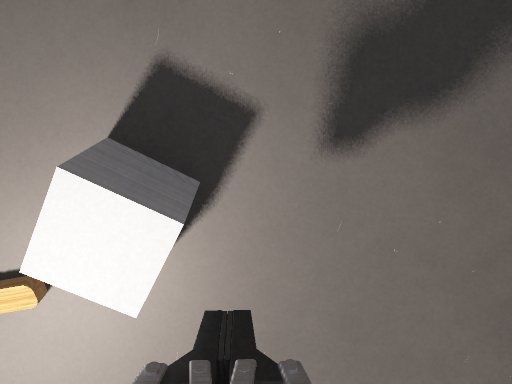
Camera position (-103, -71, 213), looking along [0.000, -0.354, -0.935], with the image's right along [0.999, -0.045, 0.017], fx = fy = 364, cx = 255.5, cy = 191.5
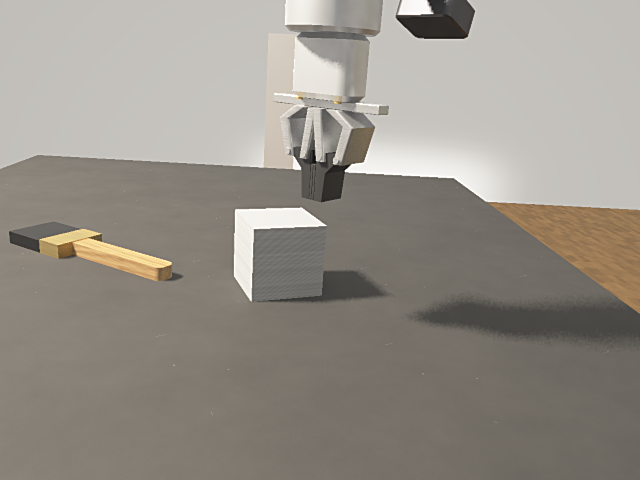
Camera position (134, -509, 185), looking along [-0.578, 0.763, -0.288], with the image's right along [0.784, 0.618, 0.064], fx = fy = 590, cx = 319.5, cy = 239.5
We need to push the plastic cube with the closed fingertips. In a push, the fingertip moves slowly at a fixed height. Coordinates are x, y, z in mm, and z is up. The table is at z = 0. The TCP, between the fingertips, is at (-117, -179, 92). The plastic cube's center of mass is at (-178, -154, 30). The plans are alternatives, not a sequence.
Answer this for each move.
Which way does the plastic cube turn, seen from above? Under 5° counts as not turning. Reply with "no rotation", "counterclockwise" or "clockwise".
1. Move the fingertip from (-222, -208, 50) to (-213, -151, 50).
clockwise
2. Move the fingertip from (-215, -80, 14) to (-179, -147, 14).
clockwise
